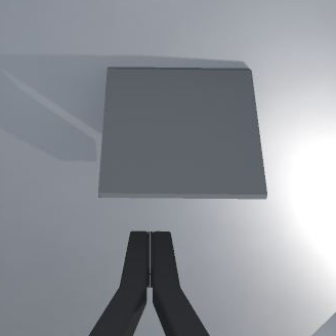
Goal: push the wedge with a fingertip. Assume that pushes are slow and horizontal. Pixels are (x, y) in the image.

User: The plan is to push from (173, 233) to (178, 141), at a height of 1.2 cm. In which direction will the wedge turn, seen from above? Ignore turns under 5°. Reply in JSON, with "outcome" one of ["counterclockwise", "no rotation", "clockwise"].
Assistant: {"outcome": "no rotation"}

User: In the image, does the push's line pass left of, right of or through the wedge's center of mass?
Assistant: Through it

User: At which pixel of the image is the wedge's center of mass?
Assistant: (178, 132)
